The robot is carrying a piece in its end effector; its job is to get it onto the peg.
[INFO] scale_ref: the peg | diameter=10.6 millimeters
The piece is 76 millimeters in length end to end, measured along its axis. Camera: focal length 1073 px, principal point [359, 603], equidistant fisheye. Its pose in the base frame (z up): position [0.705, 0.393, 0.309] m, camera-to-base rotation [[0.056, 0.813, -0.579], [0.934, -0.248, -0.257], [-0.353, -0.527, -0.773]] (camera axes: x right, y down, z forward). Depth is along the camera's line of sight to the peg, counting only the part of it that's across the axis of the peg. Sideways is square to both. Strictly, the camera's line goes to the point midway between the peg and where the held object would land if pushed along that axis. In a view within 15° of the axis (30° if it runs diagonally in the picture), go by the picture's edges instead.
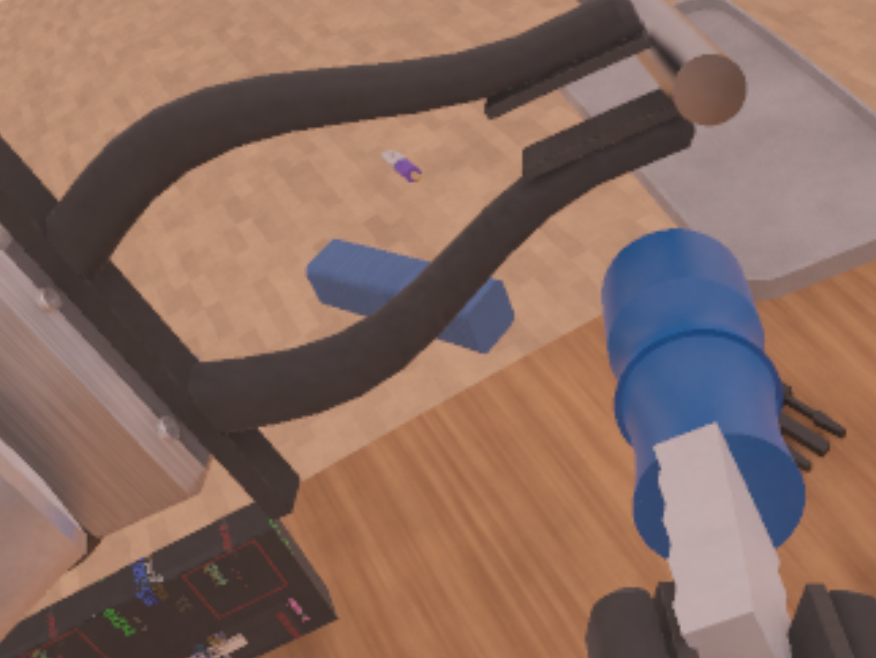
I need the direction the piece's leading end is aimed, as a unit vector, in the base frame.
[-0.97, 0.11, -0.21]

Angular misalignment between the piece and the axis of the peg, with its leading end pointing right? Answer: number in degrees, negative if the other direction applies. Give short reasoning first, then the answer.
Leading end at [674, 294]
50 mm back along its center line: [720, 510]
If it were straight, that would be at [770, 508]
The difference has a component of 43.2 px left
At about 8.72 px/mm, that's 43.2 / 8.72 = 5.0 mm
Its rear end leans asin(5.0 / 50) = 6° that way, so its leading end points right
Answer: +6

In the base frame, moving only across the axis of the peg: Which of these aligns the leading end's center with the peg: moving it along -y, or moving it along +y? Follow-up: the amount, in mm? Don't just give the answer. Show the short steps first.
Move right ≈ 20.5 mm, along [-0.06, 0.95, 0.30]
Move farther from the camera ≈ -24.2 mm, along [0.18, 0.31, -0.93]
y: 20.5 × 0.95 + -24.2 × 0.31 = 12.0 mm
Answer: +y, 12.0 mm

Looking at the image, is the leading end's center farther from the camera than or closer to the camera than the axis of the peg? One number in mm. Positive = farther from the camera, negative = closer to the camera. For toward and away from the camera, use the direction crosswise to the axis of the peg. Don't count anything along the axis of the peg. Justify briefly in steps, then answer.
Leading end at [674, 294], peg at [710, 90]
Gap along the axis ≈ 1.4 mm
Pushed straight on, it lands at [672, 289]
Its miss has a component of 151.2 px farther from the camera
Scale that way ≈ 6.25 px/mm
Offset = 151.2 / 6.25 = 24.2 mm
Answer: +24.2

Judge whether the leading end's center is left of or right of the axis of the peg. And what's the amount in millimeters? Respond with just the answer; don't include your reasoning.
left, 20.5 mm

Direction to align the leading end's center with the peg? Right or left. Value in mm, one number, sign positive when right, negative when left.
+20.5

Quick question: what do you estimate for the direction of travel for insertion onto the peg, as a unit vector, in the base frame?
[-0.98, 0.00, -0.18]
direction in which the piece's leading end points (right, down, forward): [0.13, -0.71, 0.70]
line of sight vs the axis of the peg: 24°
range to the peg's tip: 15.3 cm
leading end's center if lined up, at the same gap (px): [712, 93]
